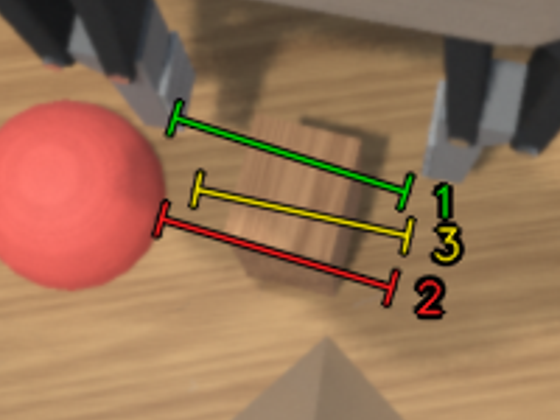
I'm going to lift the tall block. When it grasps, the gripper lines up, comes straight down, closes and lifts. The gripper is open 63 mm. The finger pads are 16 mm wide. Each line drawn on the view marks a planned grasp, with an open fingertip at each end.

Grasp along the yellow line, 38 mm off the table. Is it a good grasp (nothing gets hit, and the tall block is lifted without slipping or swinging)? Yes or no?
Yes
